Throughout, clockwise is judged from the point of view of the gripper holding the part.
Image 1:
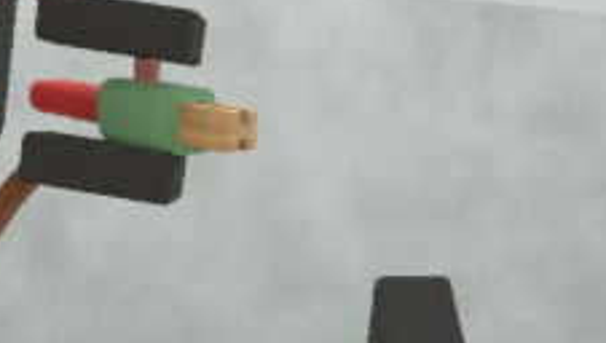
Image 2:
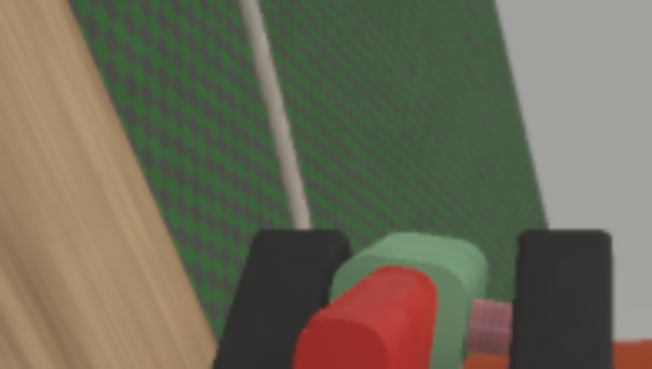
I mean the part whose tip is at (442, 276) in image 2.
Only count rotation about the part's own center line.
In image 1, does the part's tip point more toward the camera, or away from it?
Toward
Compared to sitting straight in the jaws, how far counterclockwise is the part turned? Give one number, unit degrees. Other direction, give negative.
-8.8
